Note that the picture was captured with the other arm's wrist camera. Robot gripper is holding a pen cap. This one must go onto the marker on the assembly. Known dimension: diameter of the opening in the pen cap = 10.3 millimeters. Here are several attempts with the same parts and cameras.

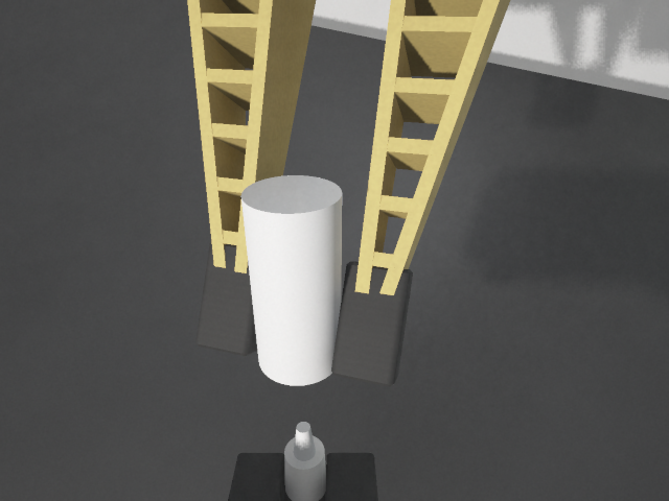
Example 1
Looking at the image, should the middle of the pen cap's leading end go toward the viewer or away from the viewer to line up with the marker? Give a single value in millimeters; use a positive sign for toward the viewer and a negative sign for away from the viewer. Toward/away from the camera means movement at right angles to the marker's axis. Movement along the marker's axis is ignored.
0.0
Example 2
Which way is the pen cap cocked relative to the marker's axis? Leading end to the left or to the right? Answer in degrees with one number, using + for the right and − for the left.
0
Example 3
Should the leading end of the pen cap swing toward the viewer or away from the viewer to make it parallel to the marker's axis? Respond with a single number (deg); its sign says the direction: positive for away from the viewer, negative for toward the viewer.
0
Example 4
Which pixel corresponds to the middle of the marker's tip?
(303, 427)
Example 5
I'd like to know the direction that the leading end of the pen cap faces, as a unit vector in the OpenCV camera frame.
[0.00, 0.87, 0.49]

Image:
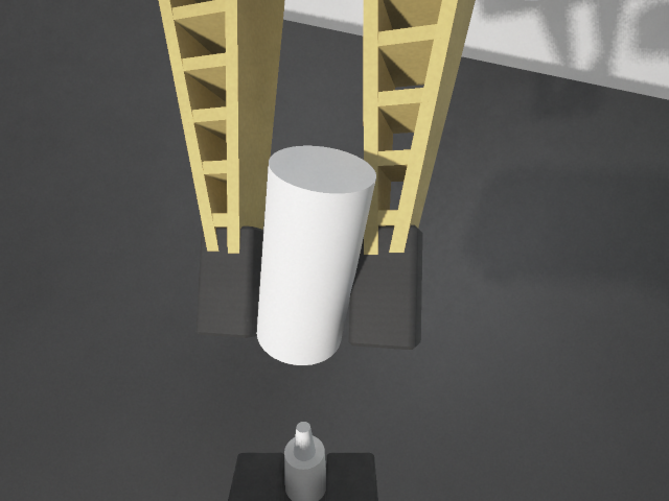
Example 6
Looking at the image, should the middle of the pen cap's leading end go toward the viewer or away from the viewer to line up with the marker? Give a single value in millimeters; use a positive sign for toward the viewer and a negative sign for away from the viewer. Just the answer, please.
-0.1
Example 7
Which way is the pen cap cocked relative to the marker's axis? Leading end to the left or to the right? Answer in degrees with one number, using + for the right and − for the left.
-8
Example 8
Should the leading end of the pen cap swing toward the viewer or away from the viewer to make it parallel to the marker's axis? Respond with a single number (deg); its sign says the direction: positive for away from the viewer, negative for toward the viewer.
-6
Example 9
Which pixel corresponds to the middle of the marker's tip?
(303, 427)
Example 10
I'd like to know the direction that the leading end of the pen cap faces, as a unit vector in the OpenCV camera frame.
[-0.14, 0.81, 0.56]

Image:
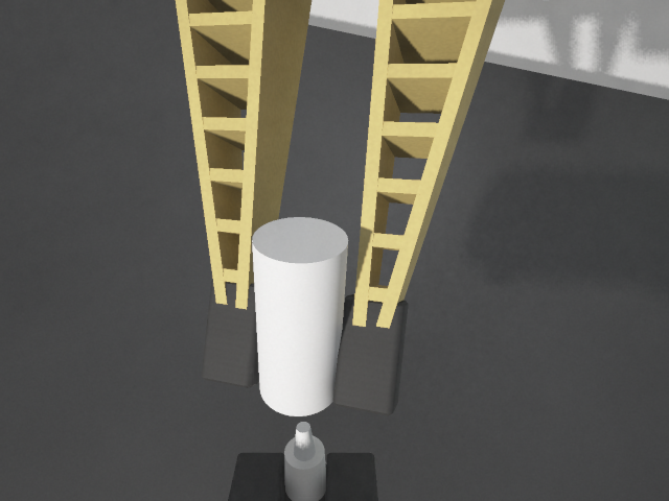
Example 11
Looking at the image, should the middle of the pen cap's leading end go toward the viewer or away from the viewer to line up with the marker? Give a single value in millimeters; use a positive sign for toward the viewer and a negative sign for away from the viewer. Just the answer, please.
0.1
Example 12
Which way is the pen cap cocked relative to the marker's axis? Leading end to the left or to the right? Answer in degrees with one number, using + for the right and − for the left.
-2
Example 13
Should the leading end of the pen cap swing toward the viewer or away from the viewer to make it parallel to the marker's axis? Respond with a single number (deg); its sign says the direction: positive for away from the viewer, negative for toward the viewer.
-1
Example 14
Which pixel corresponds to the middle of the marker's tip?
(303, 427)
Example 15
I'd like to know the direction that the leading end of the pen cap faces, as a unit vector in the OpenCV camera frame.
[-0.04, 0.86, 0.50]

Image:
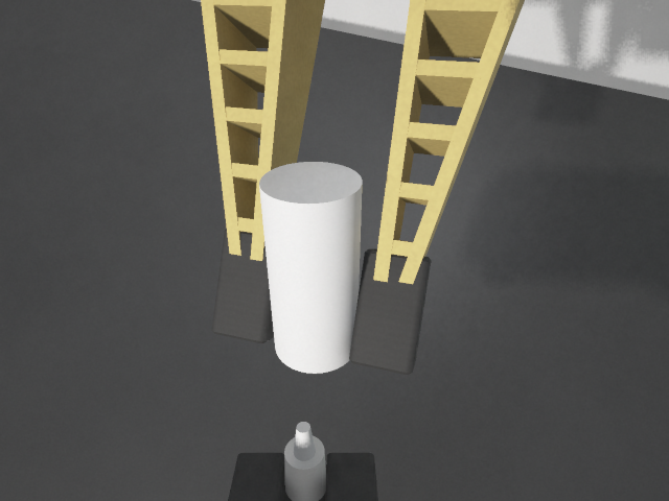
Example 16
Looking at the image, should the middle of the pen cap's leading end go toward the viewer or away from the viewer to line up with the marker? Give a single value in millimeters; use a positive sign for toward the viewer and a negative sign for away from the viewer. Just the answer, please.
0.8
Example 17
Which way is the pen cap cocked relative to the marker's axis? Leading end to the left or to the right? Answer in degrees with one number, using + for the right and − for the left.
0
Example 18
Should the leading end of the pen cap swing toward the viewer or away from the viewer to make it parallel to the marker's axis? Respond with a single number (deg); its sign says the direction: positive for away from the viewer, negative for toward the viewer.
-3
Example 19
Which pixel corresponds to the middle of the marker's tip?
(303, 427)
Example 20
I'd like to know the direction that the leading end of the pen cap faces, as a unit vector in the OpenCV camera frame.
[0.00, 0.84, 0.54]

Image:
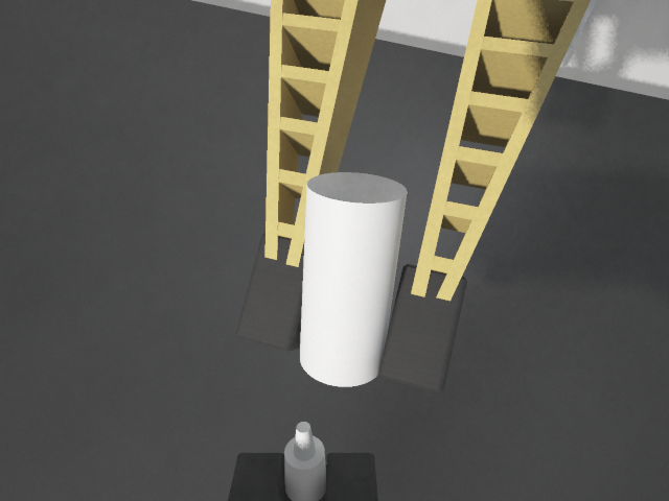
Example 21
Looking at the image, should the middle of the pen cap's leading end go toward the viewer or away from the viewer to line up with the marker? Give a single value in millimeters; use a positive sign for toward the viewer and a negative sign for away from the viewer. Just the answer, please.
-1.8
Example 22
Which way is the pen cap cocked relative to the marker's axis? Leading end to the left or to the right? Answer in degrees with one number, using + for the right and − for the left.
-4
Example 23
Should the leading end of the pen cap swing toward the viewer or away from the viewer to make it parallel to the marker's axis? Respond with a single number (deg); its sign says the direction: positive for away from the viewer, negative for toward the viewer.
4
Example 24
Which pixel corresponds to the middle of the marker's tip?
(303, 427)
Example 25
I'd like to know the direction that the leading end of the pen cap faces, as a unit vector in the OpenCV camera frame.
[-0.07, 0.90, 0.43]

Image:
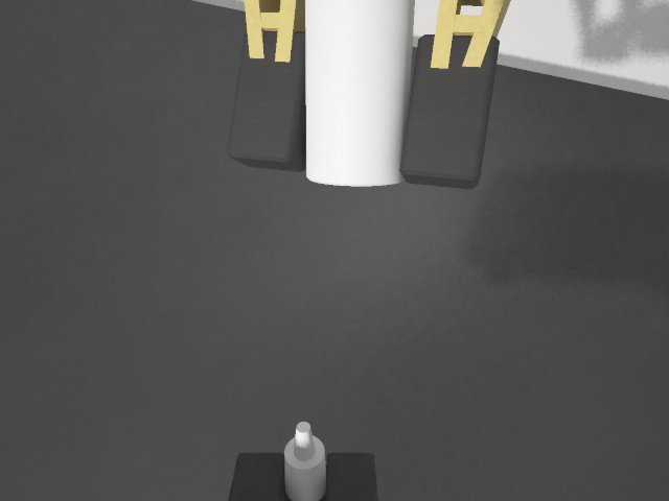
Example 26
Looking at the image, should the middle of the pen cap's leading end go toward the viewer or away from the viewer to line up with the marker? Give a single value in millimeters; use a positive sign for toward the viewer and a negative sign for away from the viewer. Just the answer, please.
2.1
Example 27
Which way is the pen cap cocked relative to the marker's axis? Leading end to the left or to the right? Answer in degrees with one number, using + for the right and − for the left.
-1
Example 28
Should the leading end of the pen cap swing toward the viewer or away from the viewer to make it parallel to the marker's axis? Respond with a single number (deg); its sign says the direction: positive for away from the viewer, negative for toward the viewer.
12
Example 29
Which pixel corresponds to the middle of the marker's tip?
(303, 427)
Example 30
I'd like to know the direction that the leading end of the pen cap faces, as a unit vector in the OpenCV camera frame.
[-0.01, 0.96, 0.29]

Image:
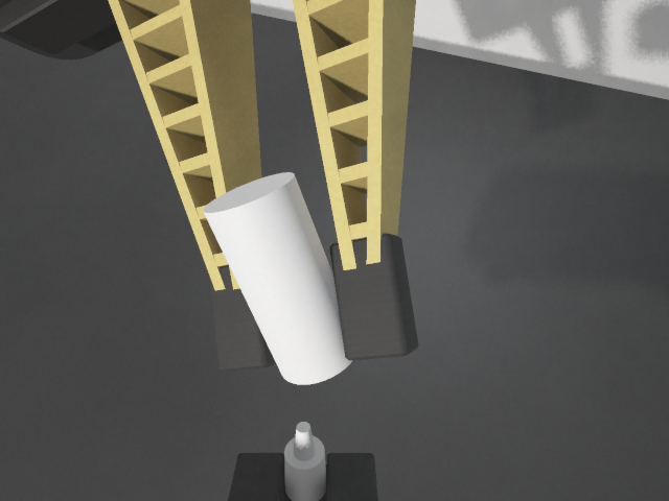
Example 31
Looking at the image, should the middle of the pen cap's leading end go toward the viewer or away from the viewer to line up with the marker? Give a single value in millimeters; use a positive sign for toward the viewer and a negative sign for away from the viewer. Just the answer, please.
-1.6
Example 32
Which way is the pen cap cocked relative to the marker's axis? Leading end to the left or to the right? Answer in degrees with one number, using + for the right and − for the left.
19
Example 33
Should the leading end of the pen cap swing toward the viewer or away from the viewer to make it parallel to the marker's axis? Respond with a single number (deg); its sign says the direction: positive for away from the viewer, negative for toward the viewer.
8
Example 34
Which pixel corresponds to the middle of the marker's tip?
(303, 427)
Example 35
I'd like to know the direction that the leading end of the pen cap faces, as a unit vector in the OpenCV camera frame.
[0.33, 0.87, 0.36]
